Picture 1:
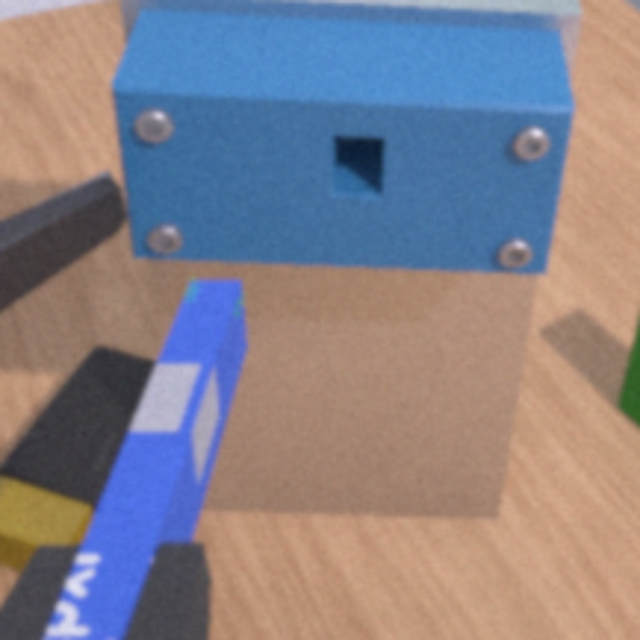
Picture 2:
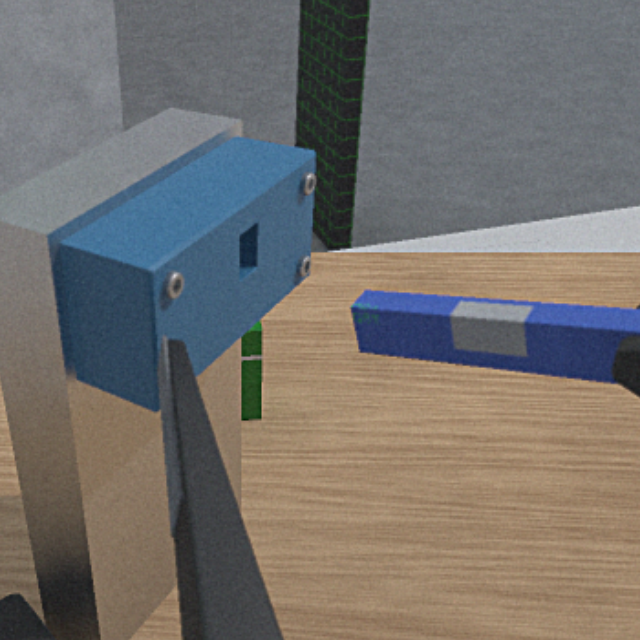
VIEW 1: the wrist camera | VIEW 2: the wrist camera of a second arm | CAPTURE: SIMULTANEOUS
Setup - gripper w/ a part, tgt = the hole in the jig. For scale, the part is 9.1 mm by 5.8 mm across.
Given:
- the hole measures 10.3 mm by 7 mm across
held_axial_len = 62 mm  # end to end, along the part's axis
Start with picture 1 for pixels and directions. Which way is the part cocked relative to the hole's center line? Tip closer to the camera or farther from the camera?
Farther
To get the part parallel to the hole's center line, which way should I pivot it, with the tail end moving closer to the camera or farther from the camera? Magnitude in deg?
Farther, 13°
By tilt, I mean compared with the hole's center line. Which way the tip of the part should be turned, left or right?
It should be turned to the left.
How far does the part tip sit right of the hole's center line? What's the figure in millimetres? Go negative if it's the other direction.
-14.9
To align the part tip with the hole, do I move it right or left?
Right
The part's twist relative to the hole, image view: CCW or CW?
CCW
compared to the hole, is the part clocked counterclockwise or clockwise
counterclockwise
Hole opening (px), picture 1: (357, 167)
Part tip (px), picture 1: (219, 314)
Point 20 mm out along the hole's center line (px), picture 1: (351, 264)
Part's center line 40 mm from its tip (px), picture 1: (132, 567)
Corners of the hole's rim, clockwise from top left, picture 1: (333, 136), (384, 139), (381, 197), (332, 194)
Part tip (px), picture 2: (362, 321)
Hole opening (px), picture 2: (248, 252)
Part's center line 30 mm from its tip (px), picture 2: (548, 339)
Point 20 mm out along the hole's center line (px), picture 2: (339, 276)
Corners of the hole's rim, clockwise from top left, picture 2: (239, 236), (257, 222), (257, 267), (239, 281)
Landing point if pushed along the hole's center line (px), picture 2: (209, 276)
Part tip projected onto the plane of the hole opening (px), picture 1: (251, 153)
